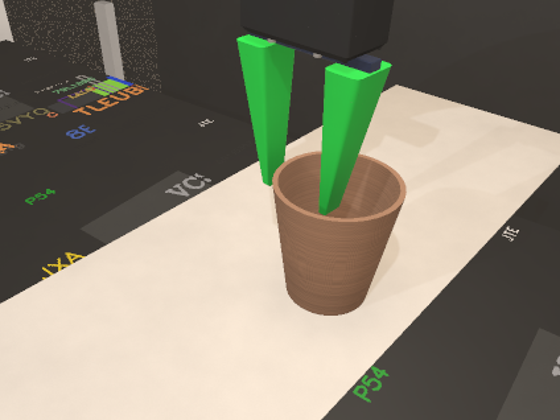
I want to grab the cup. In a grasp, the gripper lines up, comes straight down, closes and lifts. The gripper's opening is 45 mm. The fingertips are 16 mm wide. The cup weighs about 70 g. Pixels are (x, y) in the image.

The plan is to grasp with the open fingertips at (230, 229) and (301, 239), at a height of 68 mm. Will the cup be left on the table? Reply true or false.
true
